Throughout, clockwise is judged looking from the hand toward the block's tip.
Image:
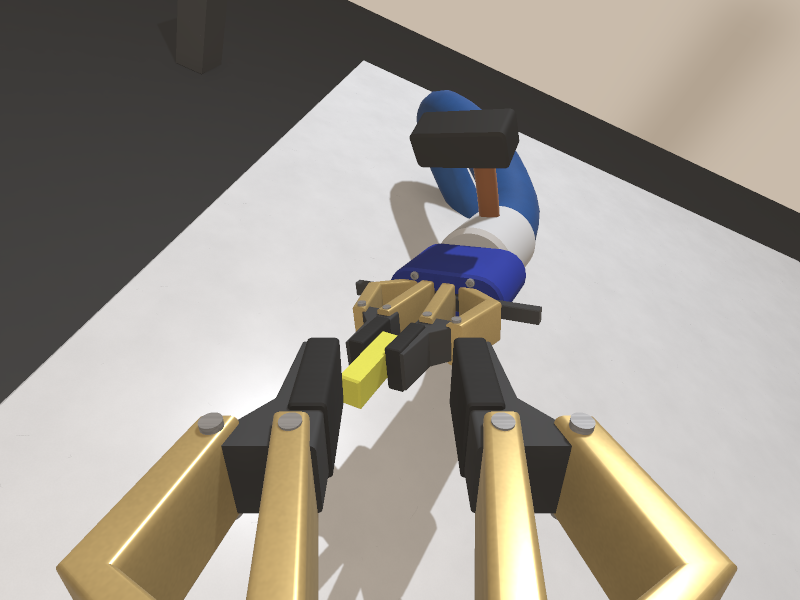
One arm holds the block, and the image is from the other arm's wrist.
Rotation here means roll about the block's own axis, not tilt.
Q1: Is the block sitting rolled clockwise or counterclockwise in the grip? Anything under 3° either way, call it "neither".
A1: Counterclockwise
